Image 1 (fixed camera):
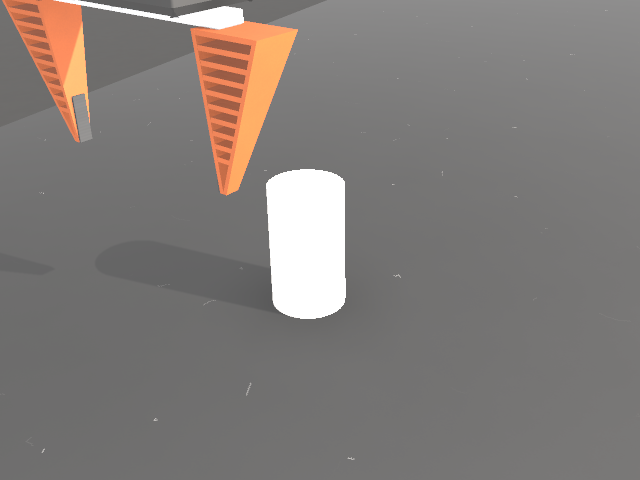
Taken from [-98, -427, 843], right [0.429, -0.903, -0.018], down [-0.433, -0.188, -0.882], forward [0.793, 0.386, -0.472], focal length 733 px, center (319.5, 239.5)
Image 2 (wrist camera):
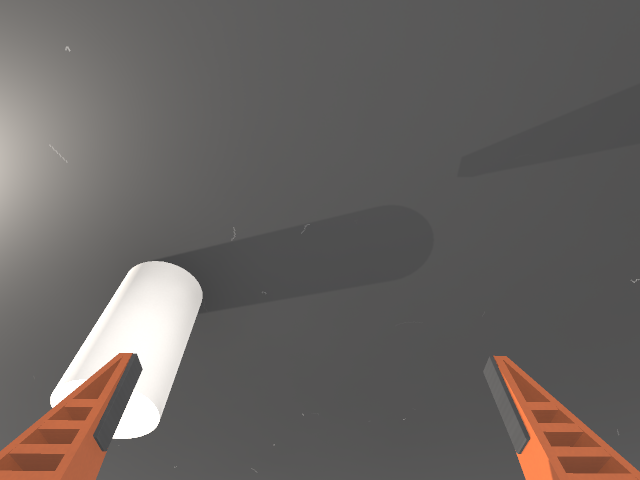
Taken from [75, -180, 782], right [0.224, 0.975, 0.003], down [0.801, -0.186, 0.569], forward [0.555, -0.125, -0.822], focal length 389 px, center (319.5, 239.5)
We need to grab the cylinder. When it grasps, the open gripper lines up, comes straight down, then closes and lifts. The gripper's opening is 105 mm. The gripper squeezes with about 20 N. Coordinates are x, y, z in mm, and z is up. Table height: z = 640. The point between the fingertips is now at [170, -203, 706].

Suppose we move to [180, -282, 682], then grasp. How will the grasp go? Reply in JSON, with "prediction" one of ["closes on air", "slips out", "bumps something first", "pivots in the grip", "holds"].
{"prediction": "holds"}

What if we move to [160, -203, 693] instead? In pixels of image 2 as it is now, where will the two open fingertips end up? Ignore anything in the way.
[141, 305] and [470, 308]

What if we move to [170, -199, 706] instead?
[154, 358] and [501, 361]

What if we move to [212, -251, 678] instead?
[110, 383] and [349, 384]
